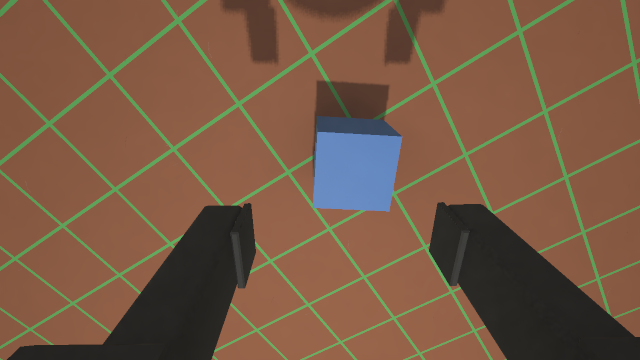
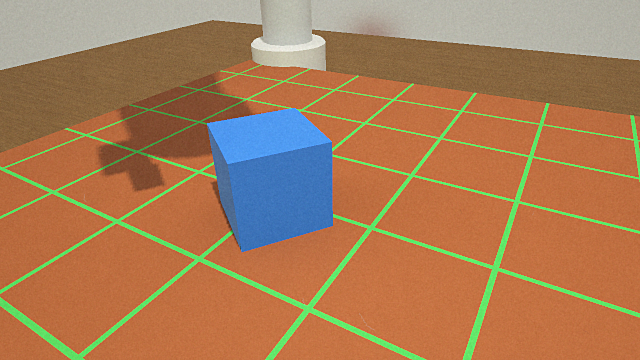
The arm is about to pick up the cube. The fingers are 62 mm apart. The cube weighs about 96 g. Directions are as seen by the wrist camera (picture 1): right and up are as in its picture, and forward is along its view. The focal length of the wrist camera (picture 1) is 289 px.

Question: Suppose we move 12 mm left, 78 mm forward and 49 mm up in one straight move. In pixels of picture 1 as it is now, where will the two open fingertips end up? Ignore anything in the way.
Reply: (264, 127) and (364, 127)

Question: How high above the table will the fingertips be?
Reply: 27 mm

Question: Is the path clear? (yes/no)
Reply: no

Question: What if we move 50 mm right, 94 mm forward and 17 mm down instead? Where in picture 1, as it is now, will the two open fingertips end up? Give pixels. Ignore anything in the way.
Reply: (360, 230) and (452, 229)

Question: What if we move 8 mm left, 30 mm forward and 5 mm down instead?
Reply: (251, 228) and (388, 227)

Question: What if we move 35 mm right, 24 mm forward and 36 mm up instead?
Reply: (349, 134) and (492, 134)

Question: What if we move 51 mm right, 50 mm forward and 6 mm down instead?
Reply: (374, 224) and (492, 223)
